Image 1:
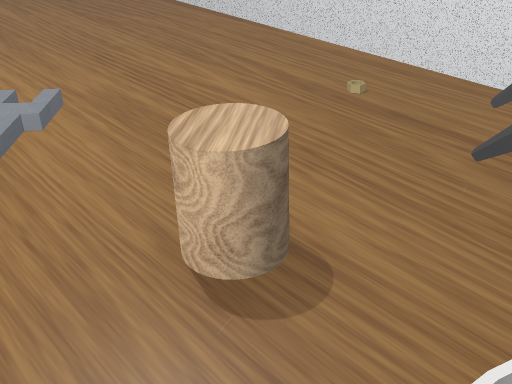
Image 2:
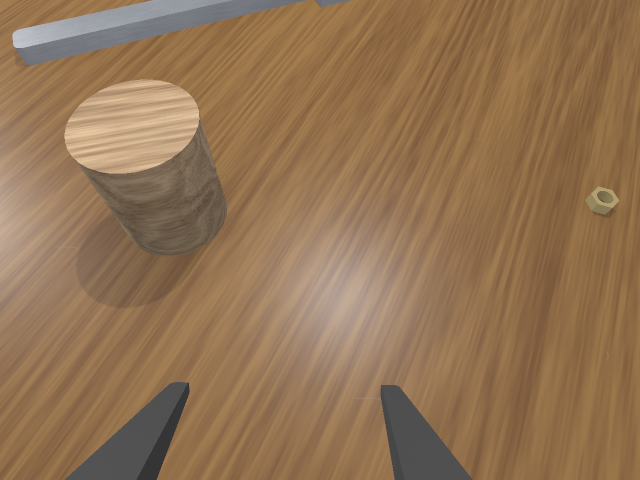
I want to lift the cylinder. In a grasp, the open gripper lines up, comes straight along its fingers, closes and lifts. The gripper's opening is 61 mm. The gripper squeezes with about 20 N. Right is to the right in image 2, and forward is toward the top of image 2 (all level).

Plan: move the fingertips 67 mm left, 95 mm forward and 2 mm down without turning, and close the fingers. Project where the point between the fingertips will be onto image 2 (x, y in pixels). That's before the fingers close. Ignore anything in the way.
[141, 162]

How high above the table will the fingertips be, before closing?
51 mm

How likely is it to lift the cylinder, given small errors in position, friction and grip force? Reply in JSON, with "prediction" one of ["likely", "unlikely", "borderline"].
{"prediction": "likely"}

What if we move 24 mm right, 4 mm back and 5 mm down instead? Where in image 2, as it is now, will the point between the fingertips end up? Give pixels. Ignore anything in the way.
[360, 404]

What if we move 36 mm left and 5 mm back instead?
[170, 405]

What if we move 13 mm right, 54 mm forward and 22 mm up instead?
[326, 209]

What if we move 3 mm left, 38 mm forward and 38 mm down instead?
[286, 316]
